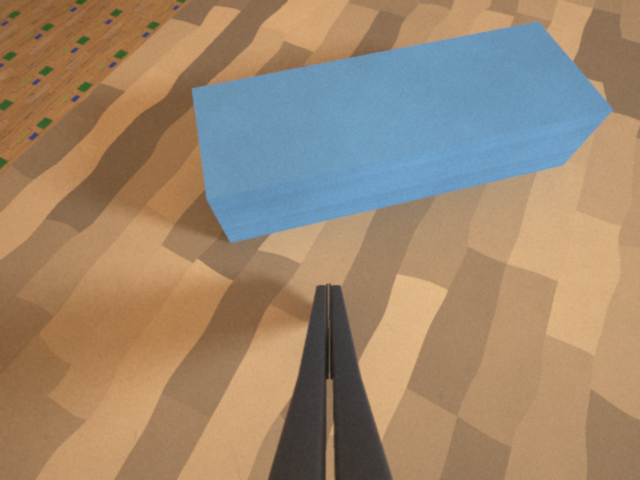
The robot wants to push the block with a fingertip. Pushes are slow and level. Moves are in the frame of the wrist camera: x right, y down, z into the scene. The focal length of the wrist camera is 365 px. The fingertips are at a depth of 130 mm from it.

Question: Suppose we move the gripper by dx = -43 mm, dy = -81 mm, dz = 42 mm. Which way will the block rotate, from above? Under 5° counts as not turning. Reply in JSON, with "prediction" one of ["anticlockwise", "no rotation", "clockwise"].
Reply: {"prediction": "clockwise"}
